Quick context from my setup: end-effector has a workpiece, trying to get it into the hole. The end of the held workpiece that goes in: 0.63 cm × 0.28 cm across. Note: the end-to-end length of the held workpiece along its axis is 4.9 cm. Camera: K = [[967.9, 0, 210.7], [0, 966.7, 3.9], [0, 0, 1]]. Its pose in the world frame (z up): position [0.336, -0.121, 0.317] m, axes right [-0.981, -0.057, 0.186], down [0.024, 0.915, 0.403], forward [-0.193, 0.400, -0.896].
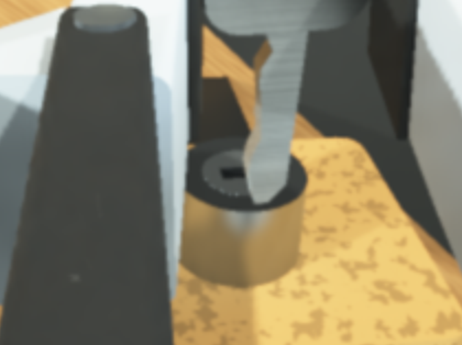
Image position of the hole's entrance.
[241, 172]
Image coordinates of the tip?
[258, 195]
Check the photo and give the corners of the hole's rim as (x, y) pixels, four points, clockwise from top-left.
[218, 168], [259, 165], [264, 176], [222, 179]
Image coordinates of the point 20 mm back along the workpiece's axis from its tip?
[273, 76]
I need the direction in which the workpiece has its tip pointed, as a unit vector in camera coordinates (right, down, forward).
[-0.07, 0.86, 0.51]
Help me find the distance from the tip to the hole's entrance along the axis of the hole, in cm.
0.61
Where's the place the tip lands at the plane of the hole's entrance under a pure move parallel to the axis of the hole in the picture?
[255, 232]
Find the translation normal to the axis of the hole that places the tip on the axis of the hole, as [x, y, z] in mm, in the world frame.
[-1.3, 0.0, -14.9]
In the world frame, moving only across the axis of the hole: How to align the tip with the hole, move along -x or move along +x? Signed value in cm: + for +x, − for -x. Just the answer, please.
-0.13
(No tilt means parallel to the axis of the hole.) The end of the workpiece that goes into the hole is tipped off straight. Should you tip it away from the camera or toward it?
toward
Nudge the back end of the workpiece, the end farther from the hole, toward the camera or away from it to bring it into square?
Away from it
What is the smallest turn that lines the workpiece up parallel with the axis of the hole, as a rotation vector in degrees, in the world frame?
[7, 0, 0]
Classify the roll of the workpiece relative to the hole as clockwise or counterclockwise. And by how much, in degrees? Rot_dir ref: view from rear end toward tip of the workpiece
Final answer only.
3 deg counterclockwise
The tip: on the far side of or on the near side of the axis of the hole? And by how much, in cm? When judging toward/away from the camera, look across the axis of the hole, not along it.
1.47 cm to the near side
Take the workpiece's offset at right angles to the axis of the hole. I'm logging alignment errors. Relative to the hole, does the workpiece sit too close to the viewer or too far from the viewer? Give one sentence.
It sits too close to the viewer.
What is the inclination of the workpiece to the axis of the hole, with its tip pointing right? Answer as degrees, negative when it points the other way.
-1
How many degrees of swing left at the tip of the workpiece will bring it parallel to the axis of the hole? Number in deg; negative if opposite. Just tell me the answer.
-1
